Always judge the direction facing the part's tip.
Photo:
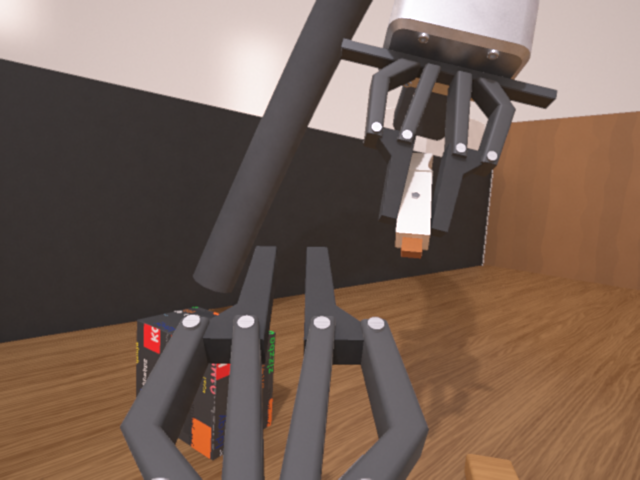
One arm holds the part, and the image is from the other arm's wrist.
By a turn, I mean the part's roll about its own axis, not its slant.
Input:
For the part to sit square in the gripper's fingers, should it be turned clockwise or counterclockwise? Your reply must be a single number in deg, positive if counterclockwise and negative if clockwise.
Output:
-13.6
